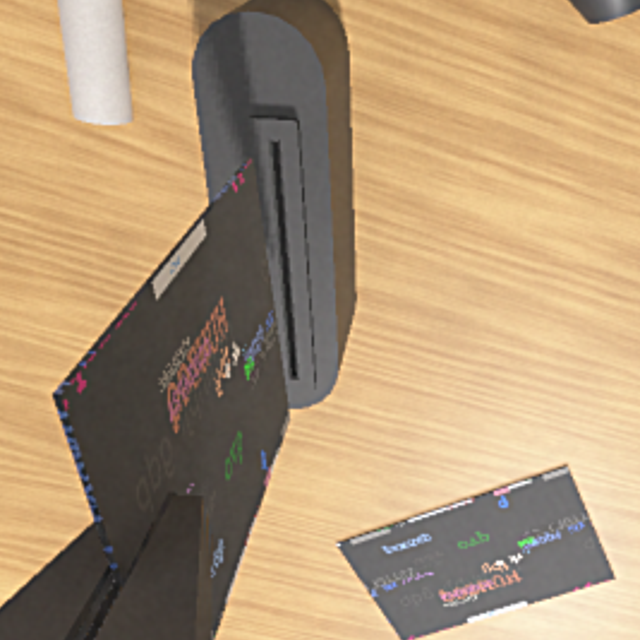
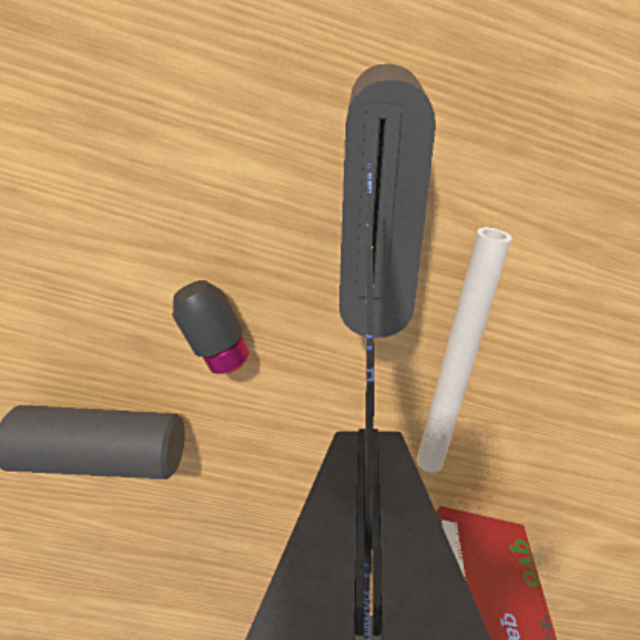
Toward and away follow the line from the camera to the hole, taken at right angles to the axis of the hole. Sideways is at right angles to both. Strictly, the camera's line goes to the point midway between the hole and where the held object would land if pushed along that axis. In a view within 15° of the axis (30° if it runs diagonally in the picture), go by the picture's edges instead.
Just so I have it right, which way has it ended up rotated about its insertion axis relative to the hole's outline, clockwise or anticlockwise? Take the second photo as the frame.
Anticlockwise

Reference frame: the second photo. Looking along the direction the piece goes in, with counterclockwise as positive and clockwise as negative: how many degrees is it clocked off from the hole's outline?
3°

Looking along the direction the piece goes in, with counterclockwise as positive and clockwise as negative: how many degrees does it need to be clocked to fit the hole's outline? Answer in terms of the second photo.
-3°

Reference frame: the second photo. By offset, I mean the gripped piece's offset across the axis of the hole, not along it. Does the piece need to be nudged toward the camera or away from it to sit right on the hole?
Toward it

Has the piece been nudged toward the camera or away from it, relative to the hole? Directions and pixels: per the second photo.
Away from it

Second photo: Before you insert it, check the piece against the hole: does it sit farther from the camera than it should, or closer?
Farther

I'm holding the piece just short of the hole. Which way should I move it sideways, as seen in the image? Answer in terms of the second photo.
Right.
